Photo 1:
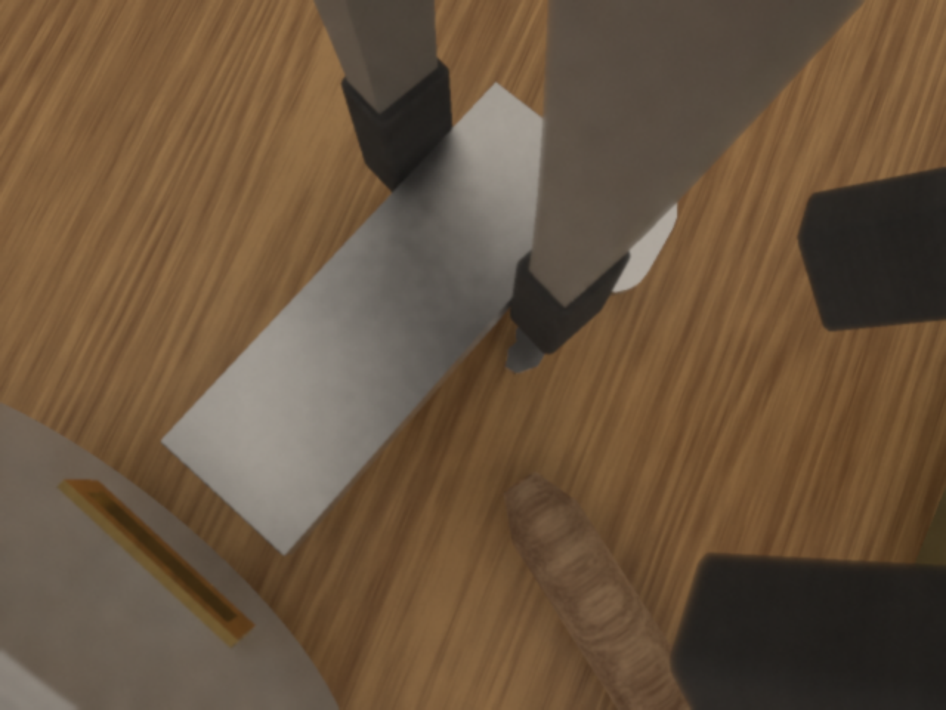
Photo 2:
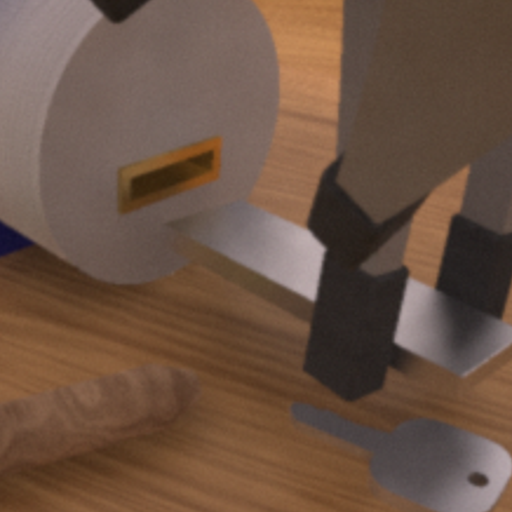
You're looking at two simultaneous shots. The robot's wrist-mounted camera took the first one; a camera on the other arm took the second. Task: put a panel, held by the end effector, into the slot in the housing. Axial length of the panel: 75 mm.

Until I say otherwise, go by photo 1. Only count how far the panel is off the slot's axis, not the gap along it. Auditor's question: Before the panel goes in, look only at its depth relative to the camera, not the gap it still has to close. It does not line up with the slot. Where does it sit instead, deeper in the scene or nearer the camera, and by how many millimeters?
Deeper in the scene, 8.2 mm
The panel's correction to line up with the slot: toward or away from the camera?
Toward
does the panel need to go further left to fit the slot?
yes
